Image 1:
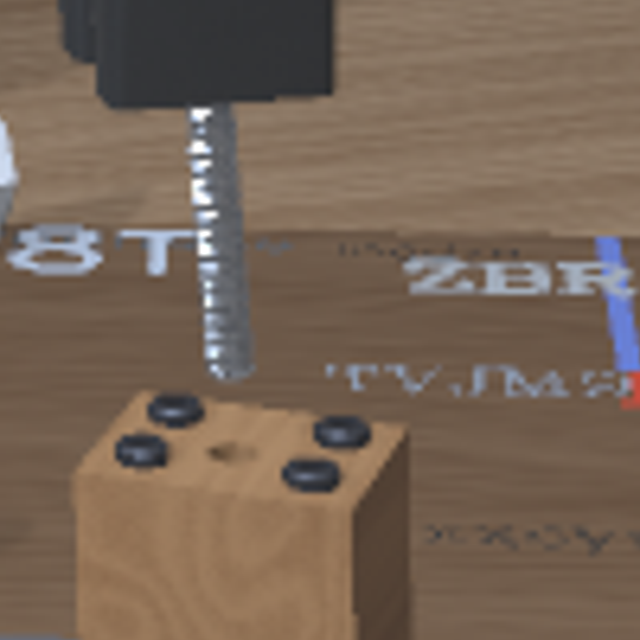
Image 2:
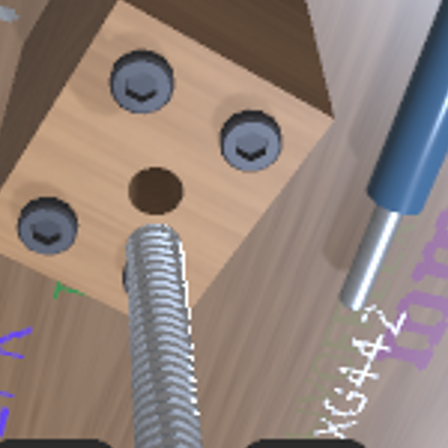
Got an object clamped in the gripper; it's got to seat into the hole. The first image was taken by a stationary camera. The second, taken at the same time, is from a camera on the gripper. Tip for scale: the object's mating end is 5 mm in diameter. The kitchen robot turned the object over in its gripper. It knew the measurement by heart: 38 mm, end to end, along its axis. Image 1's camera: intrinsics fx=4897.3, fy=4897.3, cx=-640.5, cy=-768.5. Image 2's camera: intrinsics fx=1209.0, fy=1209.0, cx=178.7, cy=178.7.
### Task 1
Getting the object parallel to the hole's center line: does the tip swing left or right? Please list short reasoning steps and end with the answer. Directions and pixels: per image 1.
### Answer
Tip at (230, 371)
20 mm back along its center line: (216, 189)
If it were straight, that would be at (226, 183)
The difference has a component of 10.4 px left
At about 10.04 px/mm, that's 10.4 / 10.04 = 1.0 mm
Its tail end leans asin(1.0 / 20) = 3° that way, so its tip points right
=> Left
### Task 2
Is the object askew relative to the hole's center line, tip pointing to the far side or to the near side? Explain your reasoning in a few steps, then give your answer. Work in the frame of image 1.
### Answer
Tip at (230, 371)
20 mm back along its center line: (216, 189)
If it were straight, that would be at (226, 183)
The difference has a component of 5.2 px to the near side
At about 3.39 px/mm, that's 5.2 / 3.39 = 1.5 mm
Its tail end leans asin(1.5 / 20) = 4° that way, so its tip points to the far side
=> Far side
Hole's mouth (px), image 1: (233, 453)
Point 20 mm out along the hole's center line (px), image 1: (229, 265)
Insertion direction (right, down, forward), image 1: [0.05, 0.99, 0.15]
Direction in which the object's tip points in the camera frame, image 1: [0.11, 0.97, 0.21]
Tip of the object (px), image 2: (153, 244)
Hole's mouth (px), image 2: (155, 191)
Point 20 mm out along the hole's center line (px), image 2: (151, 321)
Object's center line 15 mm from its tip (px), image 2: (162, 362)
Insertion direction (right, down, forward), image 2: [0.00, -0.51, 0.86]
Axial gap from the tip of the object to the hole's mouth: 8.7 mm
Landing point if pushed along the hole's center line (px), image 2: (155, 192)
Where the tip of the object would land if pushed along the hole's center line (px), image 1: (232, 453)
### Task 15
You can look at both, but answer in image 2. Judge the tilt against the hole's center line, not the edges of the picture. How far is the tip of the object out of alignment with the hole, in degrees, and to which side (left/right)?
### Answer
4 degrees, left
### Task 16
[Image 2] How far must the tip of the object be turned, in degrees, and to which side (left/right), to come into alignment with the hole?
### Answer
4 degrees, right
